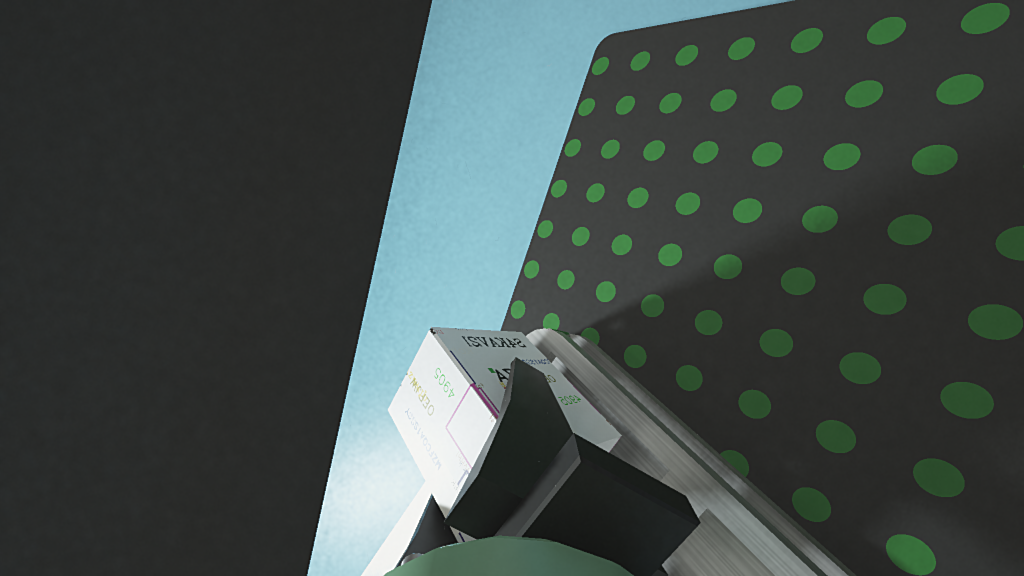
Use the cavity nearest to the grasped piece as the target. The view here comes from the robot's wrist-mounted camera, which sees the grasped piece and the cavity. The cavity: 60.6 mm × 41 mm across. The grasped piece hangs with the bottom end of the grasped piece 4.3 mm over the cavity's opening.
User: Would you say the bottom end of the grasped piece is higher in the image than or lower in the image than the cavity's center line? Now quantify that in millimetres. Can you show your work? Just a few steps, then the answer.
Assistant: Leading end at (542, 414), cavity at (572, 443)
Gap along the axis ≈ 4.3 mm
Pushed straight in, it lands at (548, 413)
Its miss has a component of 32.8 px up in the image
Scale that way ≈ 2.69 px/mm
Offset = 32.8 / 2.69 = 12.2 mm
Answer: 12.2 mm higher
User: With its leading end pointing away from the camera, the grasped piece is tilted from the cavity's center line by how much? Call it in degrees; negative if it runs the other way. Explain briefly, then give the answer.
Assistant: If it were straight, the grasped piece would be seen about 34° from end-on
It's seen about 38° from end-on
Its tail end leans 38 - 34 = 4° farther from the camera, so its leading end points closer to the camera
Answer: -4
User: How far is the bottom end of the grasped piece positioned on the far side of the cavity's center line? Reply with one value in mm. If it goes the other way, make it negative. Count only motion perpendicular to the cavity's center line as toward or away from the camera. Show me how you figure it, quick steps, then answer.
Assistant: Leading end at (542, 414), cavity at (572, 443)
Gap along the axis ≈ 4.3 mm
Pushed straight in, it lands at (548, 413)
Its miss has a component of 18.1 px farther from the camera
Scale that way ≈ 2.15 px/mm
Offset = 18.1 / 2.15 = 8.4 mm
Answer: 8.4
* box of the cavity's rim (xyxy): [499, 351, 669, 553]
